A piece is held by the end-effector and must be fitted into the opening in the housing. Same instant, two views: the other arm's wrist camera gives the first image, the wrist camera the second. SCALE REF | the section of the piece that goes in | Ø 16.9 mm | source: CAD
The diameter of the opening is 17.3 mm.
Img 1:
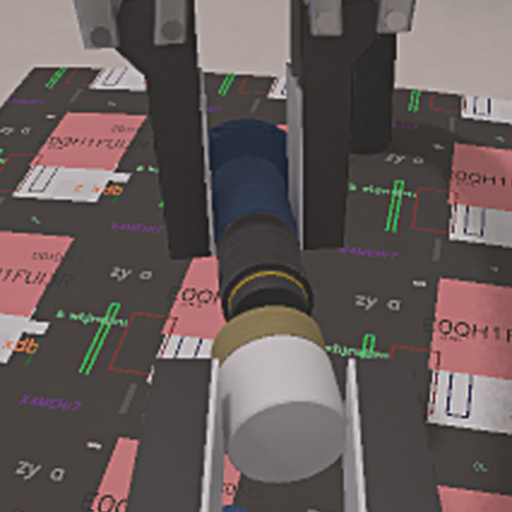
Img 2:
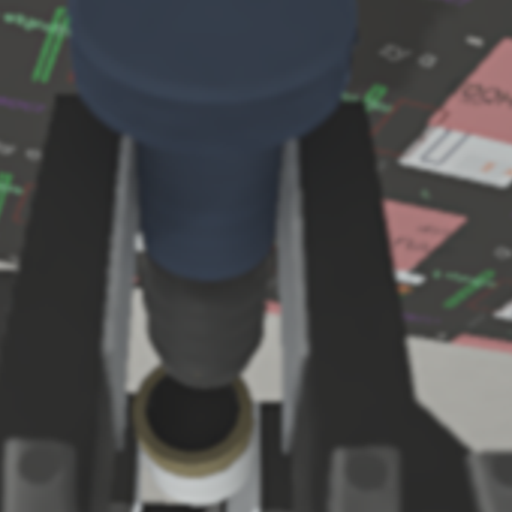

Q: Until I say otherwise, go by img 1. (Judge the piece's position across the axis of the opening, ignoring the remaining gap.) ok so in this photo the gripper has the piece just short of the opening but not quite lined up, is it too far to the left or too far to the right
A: too far to the right

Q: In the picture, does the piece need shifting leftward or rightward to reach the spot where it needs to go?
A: It needs shifting leftward.

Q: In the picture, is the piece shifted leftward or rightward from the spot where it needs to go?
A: It's shifted rightward.

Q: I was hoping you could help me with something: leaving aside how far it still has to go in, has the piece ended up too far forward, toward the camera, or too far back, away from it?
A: back

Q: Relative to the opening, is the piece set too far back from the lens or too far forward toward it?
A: Too far back from the lens, 5.7 mm.

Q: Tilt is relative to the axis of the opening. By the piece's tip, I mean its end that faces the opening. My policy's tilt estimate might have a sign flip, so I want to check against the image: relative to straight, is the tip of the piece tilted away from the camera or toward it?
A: The tip is tilted toward the camera.

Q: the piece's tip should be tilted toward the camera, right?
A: no

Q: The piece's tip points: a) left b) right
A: a

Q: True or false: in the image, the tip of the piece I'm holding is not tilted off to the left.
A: False
